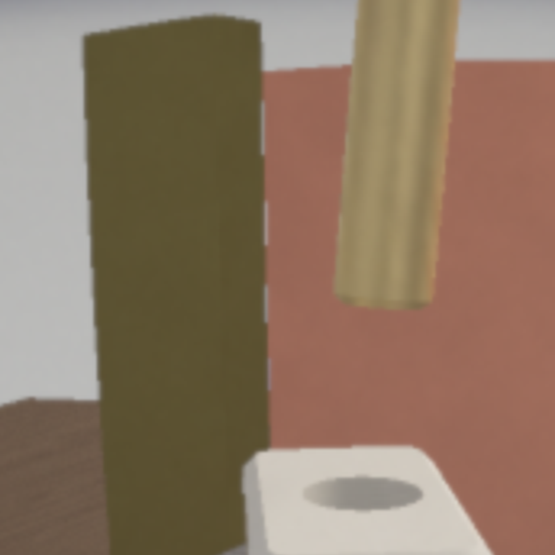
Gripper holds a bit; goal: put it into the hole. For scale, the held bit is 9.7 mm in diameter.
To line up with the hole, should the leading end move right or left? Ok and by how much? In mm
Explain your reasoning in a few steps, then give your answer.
Leading end at (382, 306), hole at (362, 492)
Gap along the axis ≈ 18.1 mm
Pushed straight in, it lands at (380, 479)
Its miss has a component of 18.1 px right
Scale that way ≈ 9.96 px/mm
Offset = 18.1 / 9.96 = 1.8 mm
Final answer: left, 1.8 mm
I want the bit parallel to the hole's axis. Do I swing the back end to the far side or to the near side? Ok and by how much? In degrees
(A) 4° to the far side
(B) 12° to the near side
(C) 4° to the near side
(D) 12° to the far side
C
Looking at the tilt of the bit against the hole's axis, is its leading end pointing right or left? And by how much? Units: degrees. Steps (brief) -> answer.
Leading end at (382, 306)
30 mm back along its center line: (407, 11)
If it were straight, that would be at (383, 7)
The difference has a component of 24.8 px right
At about 10.68 px/mm, that's 24.8 / 10.68 = 2.3 mm
Its back end leans asin(2.3 / 30) = 4° that way, so its leading end points left
Final answer: left, 4°
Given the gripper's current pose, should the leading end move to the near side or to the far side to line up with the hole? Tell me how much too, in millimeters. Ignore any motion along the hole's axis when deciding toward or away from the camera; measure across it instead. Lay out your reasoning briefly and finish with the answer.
Leading end at (382, 306), hole at (362, 492)
Gap along the axis ≈ 18.1 mm
Pushed straight in, it lands at (380, 479)
Its miss has a component of 13.7 px to the far side
Scale that way ≈ 2.73 px/mm
Offset = 13.7 / 2.73 = 5.0 mm
Final answer: near side, 5.0 mm
